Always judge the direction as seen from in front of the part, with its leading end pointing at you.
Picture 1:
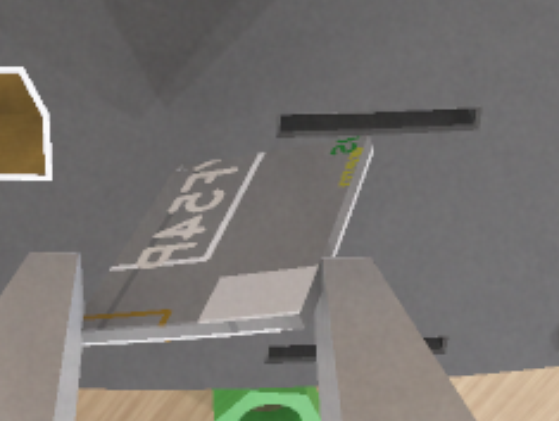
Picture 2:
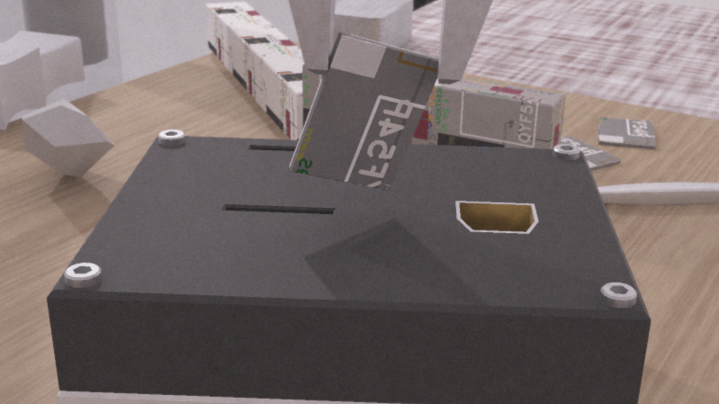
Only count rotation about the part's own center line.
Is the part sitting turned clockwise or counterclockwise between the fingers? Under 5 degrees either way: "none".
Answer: clockwise

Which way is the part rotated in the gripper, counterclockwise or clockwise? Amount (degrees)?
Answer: 22 degrees clockwise
